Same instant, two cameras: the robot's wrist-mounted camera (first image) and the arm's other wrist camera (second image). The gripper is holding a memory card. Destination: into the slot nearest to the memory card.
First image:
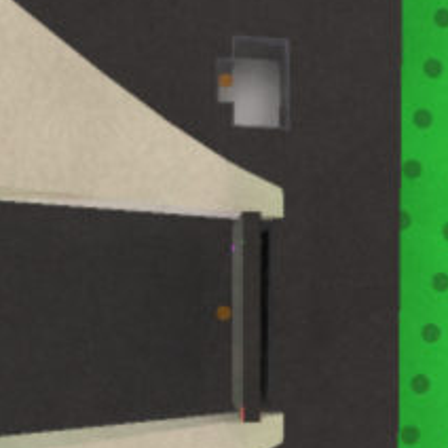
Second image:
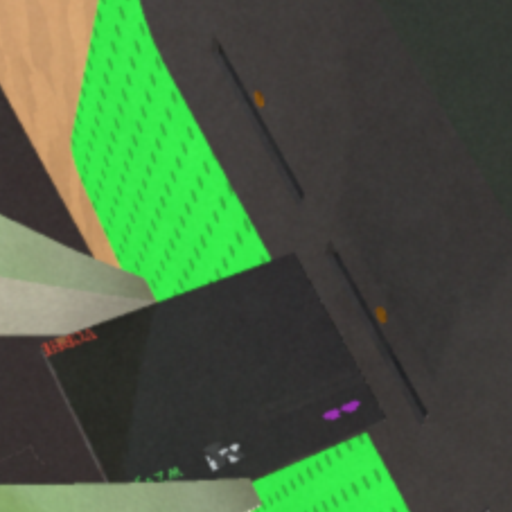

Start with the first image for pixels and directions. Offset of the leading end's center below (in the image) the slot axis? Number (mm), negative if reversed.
0
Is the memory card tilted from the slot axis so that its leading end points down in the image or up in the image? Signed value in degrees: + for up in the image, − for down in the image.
0
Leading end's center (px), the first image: [240, 314]
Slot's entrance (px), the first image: [258, 313]
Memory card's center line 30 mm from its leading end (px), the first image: [251, 316]
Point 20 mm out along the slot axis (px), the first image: [267, 314]
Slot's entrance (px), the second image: [375, 332]
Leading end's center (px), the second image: [338, 337]
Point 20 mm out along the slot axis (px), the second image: [228, 391]
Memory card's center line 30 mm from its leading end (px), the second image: [102, 431]
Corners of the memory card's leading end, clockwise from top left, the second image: [294, 251], [387, 418], [383, 425], [292, 260]
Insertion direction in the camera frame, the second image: [0.84, -0.37, 0.40]
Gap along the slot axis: 6 mm
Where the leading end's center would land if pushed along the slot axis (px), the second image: [379, 321]
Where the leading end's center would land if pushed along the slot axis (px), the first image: [238, 313]
